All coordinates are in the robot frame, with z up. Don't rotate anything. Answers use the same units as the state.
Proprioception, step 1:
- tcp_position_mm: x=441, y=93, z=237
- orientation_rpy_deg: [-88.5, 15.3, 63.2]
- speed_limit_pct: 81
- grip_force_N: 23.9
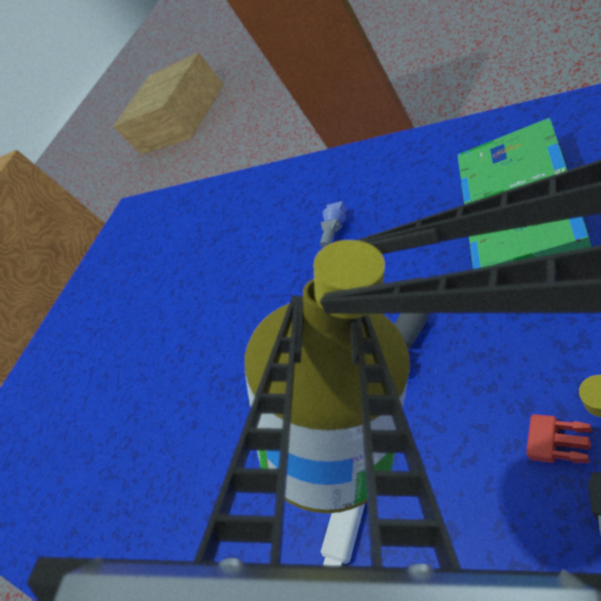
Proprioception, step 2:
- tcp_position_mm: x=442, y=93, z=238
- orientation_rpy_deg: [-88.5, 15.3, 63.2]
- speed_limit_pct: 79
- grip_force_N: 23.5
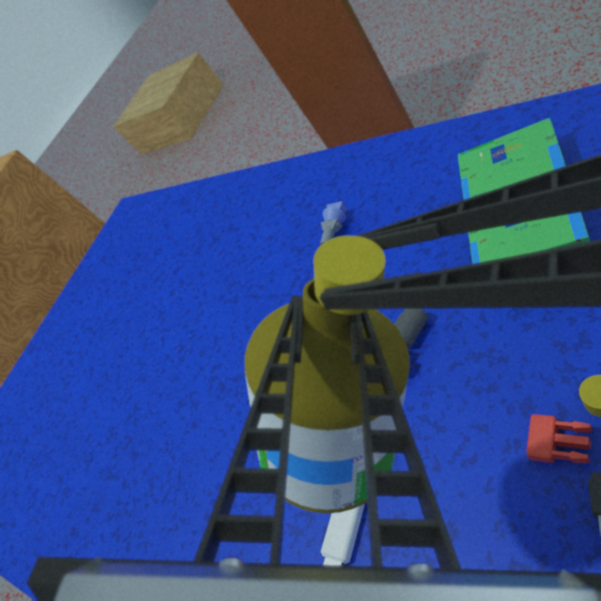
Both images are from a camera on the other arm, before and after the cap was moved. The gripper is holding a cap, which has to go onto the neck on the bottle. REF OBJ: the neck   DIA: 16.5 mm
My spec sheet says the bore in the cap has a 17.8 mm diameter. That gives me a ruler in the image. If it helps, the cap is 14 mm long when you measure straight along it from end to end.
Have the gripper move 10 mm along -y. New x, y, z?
x=442, y=83, z=238
